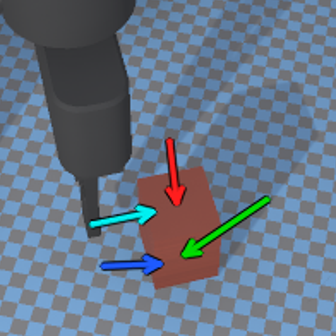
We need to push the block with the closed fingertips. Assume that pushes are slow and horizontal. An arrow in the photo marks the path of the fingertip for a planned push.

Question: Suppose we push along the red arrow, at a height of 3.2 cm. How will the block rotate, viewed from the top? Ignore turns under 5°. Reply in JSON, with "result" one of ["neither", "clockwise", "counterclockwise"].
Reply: {"result": "neither"}
